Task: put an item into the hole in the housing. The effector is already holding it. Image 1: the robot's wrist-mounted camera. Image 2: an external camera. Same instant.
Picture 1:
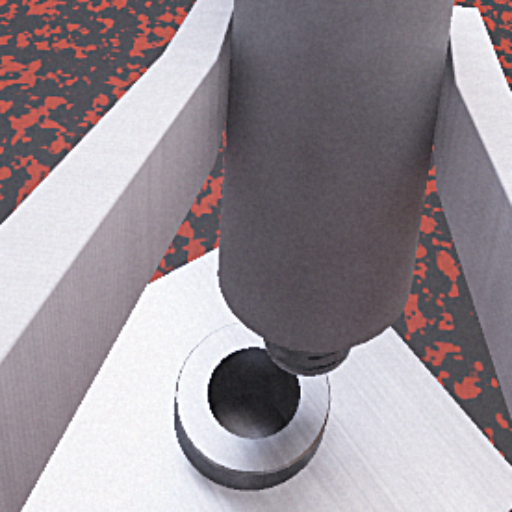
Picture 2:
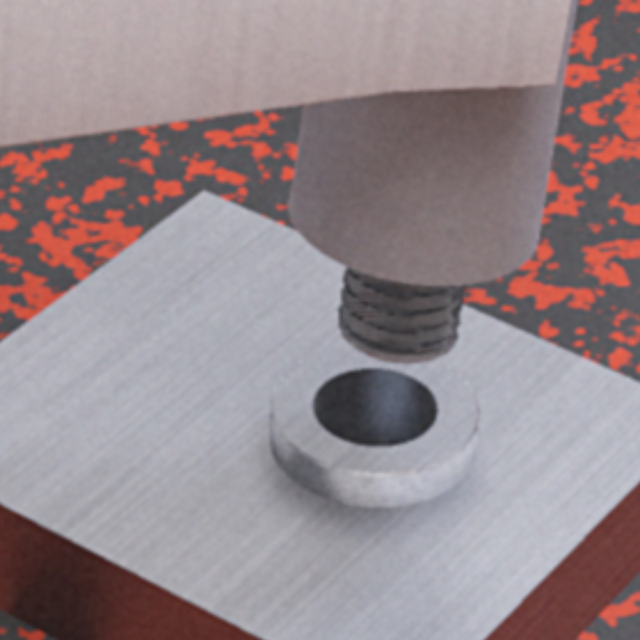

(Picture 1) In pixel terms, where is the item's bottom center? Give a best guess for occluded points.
(307, 337)

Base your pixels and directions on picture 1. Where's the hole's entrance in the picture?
(254, 390)

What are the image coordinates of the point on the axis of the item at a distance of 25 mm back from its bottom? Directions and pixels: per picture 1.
(319, 229)

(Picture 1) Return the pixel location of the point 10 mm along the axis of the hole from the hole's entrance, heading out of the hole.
(260, 359)

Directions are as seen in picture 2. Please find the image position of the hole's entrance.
(375, 406)

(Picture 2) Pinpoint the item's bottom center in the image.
(396, 333)

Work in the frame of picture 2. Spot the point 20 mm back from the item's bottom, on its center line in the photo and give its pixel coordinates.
(417, 197)

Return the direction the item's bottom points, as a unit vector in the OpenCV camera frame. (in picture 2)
[-0.12, 0.80, 0.59]

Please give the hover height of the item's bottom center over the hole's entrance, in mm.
18.0

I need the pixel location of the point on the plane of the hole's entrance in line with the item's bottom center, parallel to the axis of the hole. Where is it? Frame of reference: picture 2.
(389, 441)

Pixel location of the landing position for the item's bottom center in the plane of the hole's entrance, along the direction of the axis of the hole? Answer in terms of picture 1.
(294, 395)

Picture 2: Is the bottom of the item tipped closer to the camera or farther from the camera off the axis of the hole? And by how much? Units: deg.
6° closer

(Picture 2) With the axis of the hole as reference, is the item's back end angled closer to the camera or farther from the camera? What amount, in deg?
6° farther

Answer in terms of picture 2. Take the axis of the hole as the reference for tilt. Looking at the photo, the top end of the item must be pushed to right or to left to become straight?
left

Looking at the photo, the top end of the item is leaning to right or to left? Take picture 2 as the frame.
right

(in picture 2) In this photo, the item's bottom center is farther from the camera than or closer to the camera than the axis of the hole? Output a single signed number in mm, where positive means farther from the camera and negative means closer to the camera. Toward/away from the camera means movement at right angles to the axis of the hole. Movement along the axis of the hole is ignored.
-7.1
